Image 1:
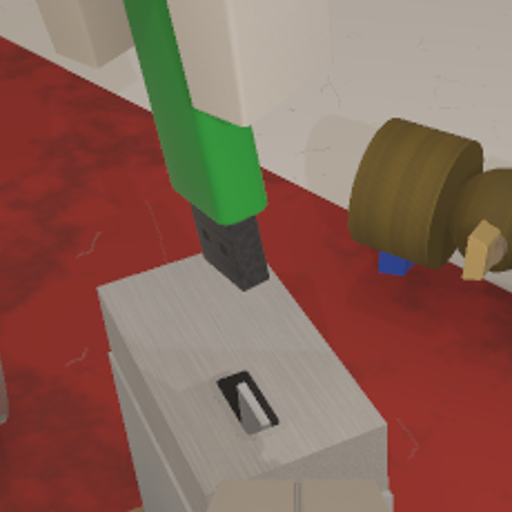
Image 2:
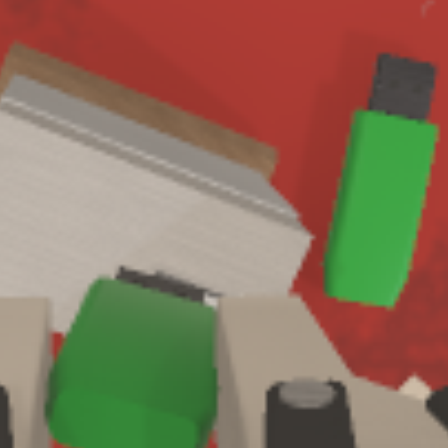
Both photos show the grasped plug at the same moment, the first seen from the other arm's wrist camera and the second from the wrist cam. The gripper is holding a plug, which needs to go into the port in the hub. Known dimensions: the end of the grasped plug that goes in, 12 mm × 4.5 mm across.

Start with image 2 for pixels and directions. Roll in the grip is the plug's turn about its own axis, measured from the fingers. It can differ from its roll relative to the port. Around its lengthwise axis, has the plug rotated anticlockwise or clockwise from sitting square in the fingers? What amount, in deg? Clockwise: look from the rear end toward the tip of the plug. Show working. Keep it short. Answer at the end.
Across its tip, its midline runs from [115, 281] to [201, 305]
Square in the fingers, that would run from [113, 292] to [203, 294]
So it's rolled about 15° clockwise
=> clockwise, 15 degrees

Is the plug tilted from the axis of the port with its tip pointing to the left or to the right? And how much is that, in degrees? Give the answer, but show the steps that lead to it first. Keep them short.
Tip at [158, 293]
30 mm back along its center line: [140, 365]
If it were straight, that would be at [176, 362]
The difference has a component of 36.2 px to the left
At about 9.04 px/mm, that's 36.2 / 9.04 = 4.0 mm
Its rear end leans asin(4.0 / 30) = 8° that way, so its tip points to the right
=> right, 8 degrees

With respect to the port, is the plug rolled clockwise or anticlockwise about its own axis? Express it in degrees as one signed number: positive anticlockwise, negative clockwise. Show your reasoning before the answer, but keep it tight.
Across its tip, its midline runs from [115, 281] to [201, 305]
Matched to the port, that would run from [117, 275] to [199, 310]
So it's rolled about 7° anticlockwise
=> 7

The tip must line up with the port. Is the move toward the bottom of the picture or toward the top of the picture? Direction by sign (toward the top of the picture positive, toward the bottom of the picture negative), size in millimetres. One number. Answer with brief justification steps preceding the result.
Tip at [158, 293], port at [189, 300]
Gap along the axis ≈ 18.2 mm
Pushed straight in, it lands at [150, 261]
Its miss has a component of 39.2 px toward the top of the picture
Scale that way ≈ 6.47 px/mm
Offset = 39.2 / 6.47 = 6.1 mm
=> -6.1
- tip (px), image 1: [236, 269]
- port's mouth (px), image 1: [247, 401]
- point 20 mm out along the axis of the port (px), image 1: [234, 297]
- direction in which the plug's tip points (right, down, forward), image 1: [0.17, 0.81, 0.56]
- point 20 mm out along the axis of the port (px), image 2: [202, 339]
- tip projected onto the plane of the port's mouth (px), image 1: [247, 362]
